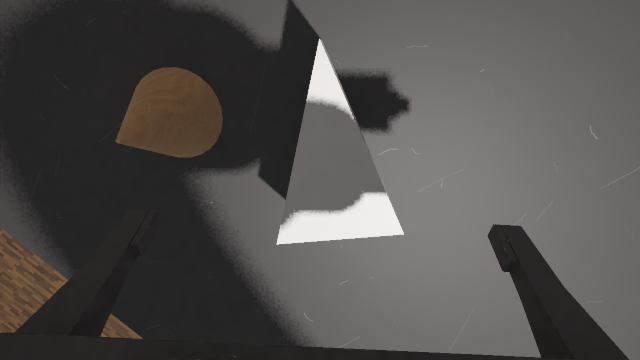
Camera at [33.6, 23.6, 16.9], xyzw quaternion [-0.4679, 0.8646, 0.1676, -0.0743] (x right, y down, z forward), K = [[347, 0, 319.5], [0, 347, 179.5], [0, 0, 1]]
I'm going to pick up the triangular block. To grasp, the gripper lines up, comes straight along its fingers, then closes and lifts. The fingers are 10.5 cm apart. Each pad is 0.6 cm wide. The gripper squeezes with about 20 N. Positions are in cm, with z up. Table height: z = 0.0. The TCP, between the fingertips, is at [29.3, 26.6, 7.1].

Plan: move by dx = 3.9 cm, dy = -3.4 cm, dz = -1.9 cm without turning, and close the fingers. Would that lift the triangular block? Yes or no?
No
